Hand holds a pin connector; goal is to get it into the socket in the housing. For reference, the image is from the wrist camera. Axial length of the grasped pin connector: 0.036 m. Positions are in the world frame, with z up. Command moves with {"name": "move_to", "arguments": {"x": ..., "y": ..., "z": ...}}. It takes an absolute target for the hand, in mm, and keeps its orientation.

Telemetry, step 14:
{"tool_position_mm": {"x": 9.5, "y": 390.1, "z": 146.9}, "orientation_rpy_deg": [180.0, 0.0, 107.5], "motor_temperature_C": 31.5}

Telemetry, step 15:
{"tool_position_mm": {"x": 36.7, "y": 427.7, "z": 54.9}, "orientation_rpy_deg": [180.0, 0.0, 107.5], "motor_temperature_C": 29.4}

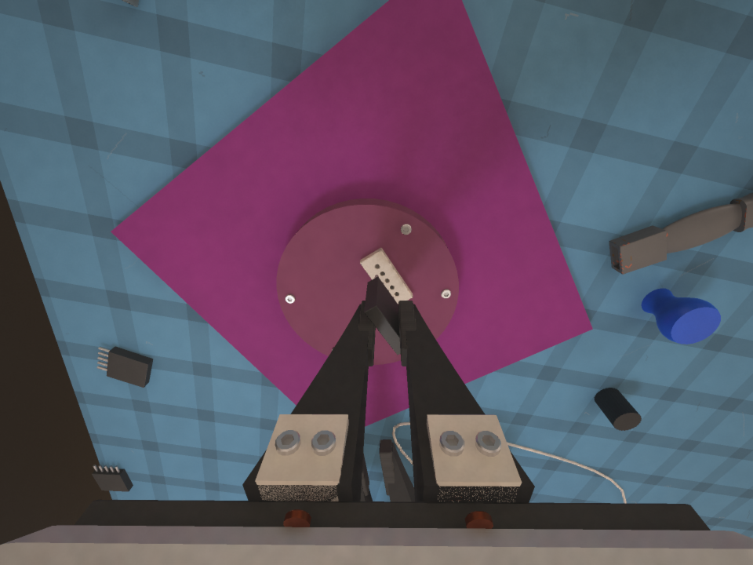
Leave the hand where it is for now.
{"name": "move_to", "arguments": {"x": 36.7, "y": 427.7, "z": 54.9}}

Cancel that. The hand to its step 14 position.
{"name": "move_to", "arguments": {"x": 9.5, "y": 390.1, "z": 146.9}}

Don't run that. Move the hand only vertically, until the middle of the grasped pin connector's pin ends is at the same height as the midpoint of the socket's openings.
{"name": "move_to", "arguments": {"x": 36.7, "y": 427.7, "z": 42.8}}
